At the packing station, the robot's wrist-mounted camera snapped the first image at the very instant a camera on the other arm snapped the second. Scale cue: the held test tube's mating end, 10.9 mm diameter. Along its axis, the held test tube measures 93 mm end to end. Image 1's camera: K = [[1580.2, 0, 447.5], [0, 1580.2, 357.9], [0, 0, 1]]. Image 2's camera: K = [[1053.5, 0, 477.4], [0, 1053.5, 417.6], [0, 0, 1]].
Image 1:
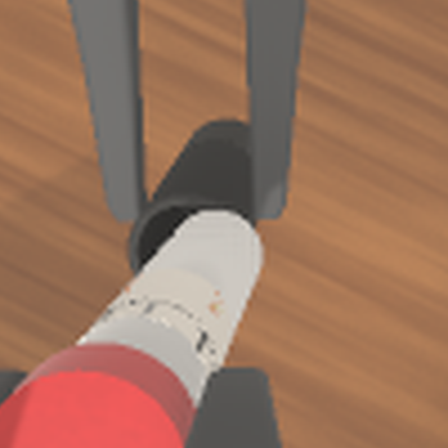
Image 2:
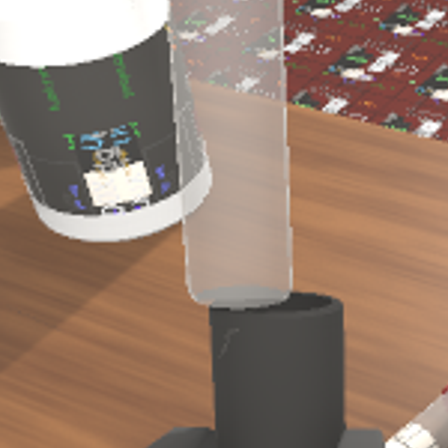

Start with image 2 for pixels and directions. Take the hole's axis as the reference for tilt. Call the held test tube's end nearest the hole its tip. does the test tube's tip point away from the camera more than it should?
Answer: yes

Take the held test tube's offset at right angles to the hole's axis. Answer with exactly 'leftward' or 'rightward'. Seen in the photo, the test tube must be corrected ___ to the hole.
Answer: rightward

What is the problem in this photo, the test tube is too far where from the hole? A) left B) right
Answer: A

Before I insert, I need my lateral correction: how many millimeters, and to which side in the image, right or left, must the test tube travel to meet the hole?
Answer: 3.7 mm, right
